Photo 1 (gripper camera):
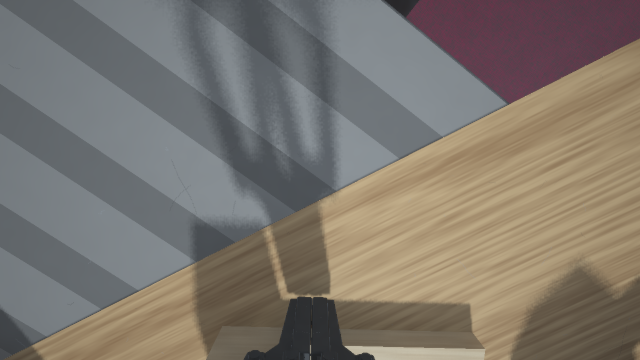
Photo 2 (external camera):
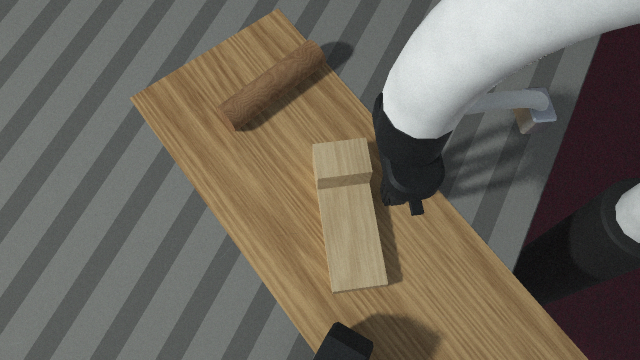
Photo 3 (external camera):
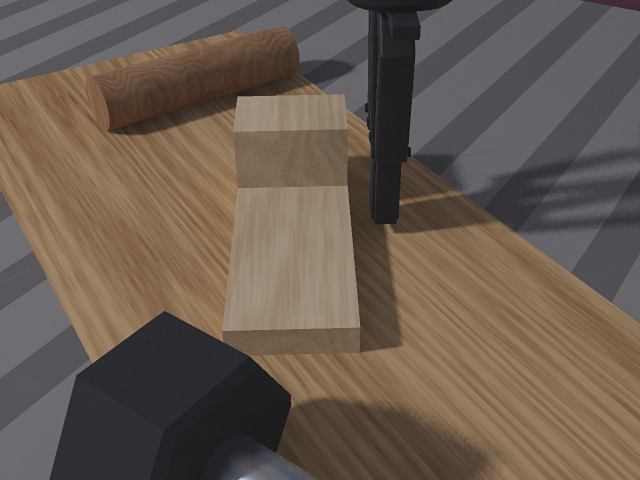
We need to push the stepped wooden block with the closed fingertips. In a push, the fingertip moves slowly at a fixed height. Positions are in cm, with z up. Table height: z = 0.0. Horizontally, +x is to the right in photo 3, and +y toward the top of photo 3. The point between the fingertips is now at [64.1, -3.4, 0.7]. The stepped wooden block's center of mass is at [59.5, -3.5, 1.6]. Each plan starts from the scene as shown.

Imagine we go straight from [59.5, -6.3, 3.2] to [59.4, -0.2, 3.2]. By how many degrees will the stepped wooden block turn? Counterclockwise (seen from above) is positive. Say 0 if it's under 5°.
0

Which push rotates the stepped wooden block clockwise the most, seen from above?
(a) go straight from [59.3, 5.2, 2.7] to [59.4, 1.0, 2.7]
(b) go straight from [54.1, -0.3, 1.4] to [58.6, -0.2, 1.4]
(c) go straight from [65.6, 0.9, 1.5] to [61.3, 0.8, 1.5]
(b)

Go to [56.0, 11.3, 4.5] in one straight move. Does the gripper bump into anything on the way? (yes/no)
yes

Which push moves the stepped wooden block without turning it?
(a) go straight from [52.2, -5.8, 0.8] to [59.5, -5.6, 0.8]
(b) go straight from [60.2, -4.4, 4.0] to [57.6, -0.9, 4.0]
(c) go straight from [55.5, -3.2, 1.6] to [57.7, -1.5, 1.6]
(b)

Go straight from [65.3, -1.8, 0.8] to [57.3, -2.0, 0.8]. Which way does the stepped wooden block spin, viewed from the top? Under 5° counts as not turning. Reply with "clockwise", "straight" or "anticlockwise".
anticlockwise

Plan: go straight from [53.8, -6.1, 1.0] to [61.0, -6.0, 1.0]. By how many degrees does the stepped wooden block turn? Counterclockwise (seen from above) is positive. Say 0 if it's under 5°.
36
